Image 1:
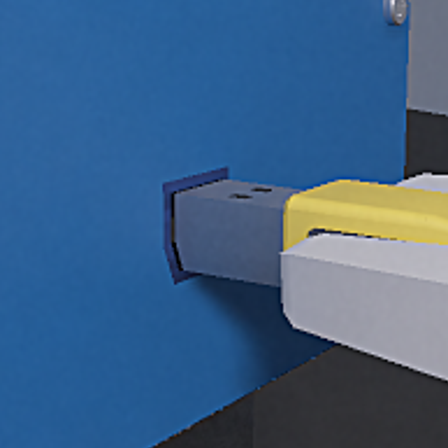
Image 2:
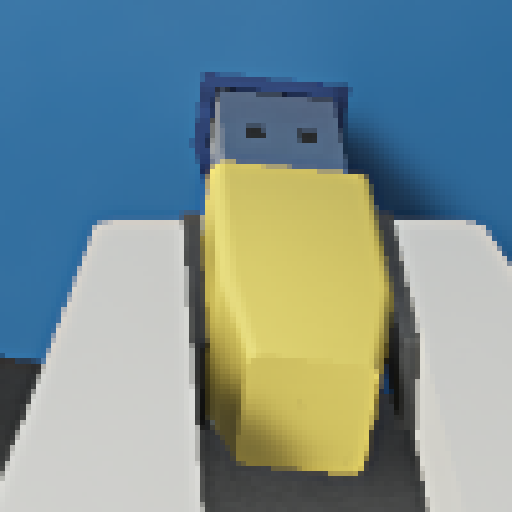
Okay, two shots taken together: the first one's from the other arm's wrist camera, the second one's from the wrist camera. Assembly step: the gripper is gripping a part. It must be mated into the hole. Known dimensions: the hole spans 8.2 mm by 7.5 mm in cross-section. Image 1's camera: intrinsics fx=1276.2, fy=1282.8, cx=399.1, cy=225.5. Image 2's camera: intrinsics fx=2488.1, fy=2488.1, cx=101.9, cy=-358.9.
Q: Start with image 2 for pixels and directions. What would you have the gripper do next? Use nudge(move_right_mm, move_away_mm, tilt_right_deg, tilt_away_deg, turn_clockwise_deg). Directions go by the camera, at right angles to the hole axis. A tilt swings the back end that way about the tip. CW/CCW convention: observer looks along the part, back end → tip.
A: nudge(-0.1, 0.1, 0, 0, 0)
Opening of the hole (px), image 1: (196, 225)
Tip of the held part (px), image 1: (198, 224)
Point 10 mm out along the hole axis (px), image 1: (289, 239)
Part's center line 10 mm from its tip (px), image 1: (292, 239)
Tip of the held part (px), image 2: (268, 140)
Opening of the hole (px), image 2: (267, 140)
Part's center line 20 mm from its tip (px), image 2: (290, 301)
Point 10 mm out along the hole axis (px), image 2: (277, 215)
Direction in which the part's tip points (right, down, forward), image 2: [0.00, -0.30, 0.95]
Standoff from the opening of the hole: 0.2 mm
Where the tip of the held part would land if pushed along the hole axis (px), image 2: (268, 139)
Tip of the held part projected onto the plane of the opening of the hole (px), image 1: (197, 224)
